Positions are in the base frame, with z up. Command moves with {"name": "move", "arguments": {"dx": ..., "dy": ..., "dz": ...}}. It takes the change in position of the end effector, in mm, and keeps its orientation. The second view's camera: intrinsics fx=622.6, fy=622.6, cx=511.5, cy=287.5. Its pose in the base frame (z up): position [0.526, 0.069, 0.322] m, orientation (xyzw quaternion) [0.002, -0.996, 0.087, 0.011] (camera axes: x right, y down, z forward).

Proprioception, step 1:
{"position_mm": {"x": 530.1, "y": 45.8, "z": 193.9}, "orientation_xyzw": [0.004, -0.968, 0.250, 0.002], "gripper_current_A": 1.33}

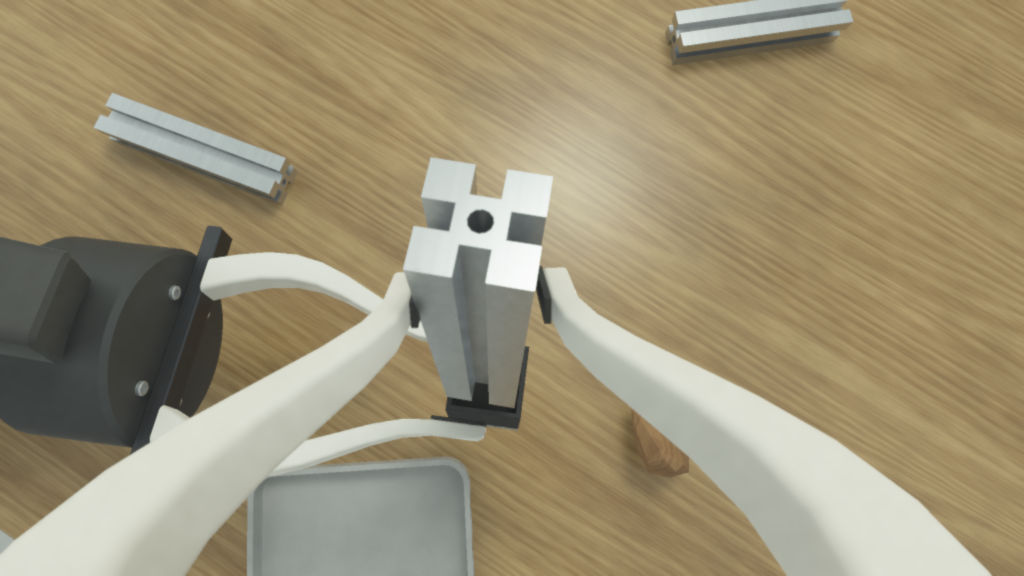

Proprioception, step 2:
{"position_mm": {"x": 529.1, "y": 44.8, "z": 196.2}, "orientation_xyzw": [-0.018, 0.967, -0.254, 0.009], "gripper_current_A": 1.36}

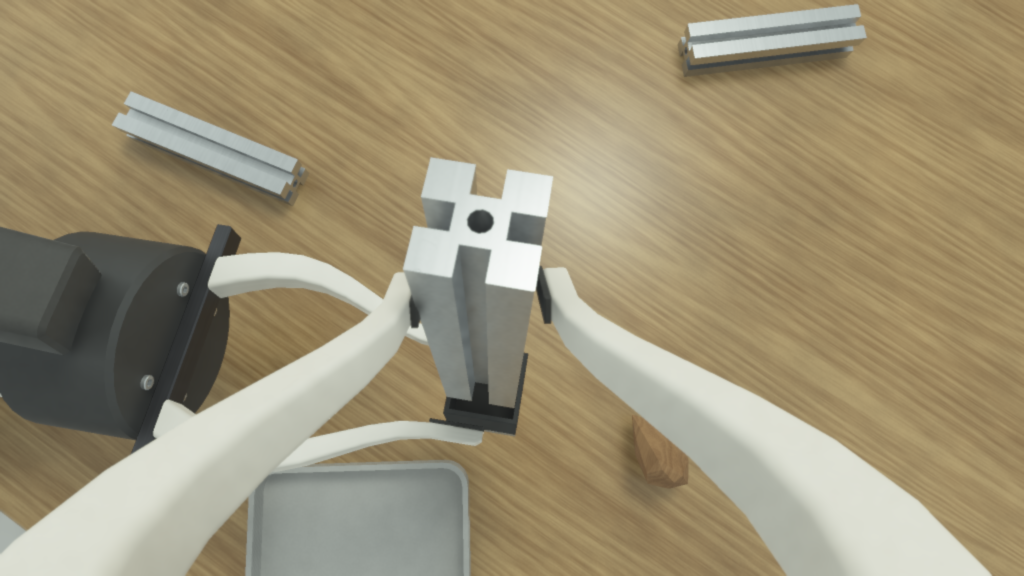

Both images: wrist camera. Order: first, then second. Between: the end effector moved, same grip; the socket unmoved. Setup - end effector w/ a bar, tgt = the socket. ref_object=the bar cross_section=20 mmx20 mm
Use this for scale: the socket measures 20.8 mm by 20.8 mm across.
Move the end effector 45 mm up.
{"name": "move", "arguments": {"dx": 0.0, "dy": 0.0, "dz": 45.0}}
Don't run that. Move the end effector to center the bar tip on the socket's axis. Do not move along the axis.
{"name": "move", "arguments": {"dx": 0.2, "dy": -0.3, "dz": -0.1}}
